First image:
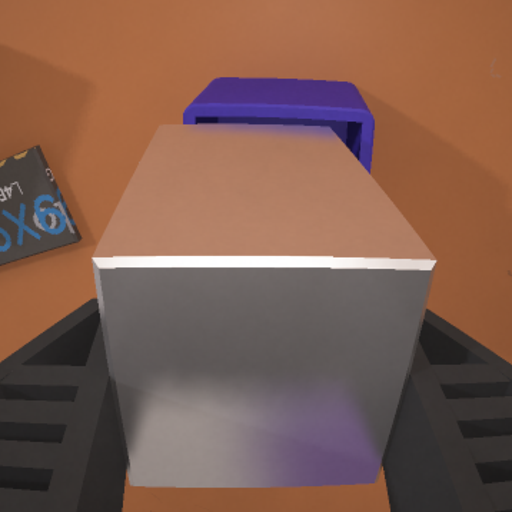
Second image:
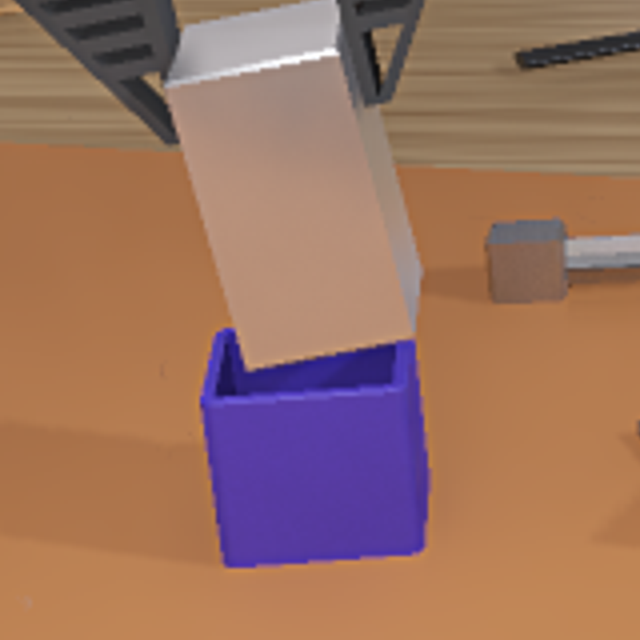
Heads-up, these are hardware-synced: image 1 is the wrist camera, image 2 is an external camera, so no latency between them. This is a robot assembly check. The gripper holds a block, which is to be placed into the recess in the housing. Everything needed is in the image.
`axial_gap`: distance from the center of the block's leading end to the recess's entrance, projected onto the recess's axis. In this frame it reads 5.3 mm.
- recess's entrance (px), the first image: [276, 194]
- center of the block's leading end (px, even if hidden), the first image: [243, 201]
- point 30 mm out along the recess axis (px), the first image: [263, 296]
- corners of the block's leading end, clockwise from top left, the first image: [164, 127], [324, 129], [313, 269], [170, 268]
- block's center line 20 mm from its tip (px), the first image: [249, 261]
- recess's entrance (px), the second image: [308, 357]
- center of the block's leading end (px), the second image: [337, 322]
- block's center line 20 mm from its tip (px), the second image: [301, 193]
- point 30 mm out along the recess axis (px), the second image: [283, 157]
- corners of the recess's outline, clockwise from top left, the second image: [227, 332], [399, 319], [392, 384], [213, 397]
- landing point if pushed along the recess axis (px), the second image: [341, 357]
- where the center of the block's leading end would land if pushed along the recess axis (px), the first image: [247, 188]
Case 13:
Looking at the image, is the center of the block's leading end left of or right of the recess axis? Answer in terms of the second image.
right
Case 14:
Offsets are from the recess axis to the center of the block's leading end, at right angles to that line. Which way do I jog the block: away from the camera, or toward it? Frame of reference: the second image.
away
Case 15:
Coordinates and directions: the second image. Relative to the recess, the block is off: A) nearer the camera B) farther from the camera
A
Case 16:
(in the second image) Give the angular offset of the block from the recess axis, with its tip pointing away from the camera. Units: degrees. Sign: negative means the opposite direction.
1
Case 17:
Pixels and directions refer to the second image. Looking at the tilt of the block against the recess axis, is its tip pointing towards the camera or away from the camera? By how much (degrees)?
1° away
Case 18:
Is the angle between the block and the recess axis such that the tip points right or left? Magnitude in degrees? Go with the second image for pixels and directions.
8° right
